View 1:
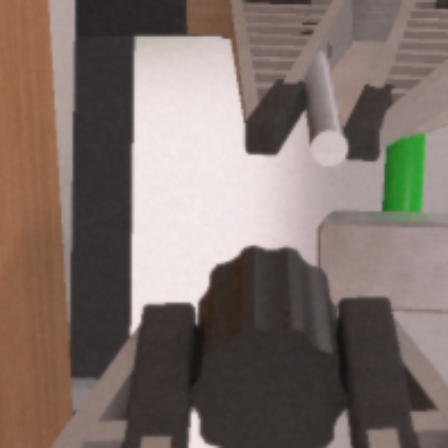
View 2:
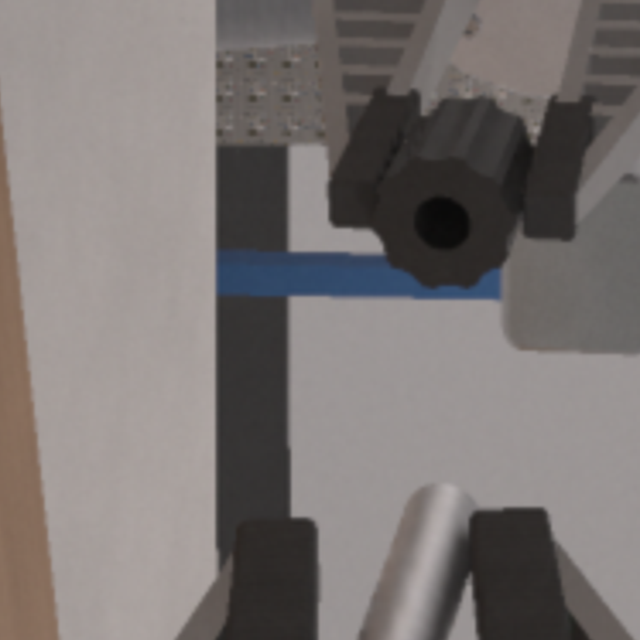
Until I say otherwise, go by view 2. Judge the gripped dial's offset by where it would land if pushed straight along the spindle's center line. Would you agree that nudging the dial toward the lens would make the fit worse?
No
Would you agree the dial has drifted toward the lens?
No
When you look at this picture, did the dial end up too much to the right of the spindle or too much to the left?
left
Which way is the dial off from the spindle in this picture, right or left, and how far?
Left, 11.2 mm
